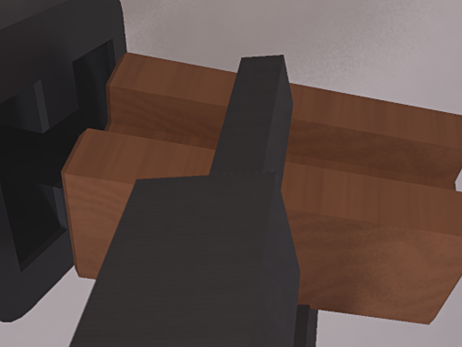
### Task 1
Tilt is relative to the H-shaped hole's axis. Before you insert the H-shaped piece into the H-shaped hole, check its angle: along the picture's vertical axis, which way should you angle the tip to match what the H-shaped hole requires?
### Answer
Up
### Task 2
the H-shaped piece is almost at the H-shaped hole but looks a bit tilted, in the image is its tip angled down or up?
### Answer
its tip is angled down.
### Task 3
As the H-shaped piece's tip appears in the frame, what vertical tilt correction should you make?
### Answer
Tip tilted up
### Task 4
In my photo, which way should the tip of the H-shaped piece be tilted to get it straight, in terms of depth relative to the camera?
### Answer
Away from the camera
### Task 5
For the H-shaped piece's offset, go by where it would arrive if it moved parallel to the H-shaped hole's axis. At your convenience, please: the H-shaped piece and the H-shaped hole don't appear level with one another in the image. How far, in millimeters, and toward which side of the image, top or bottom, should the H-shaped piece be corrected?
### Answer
Toward the top, 1.7 mm
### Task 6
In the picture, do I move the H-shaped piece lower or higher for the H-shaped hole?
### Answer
Move it higher in the picture.
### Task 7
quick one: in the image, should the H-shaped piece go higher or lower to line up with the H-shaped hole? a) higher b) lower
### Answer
a
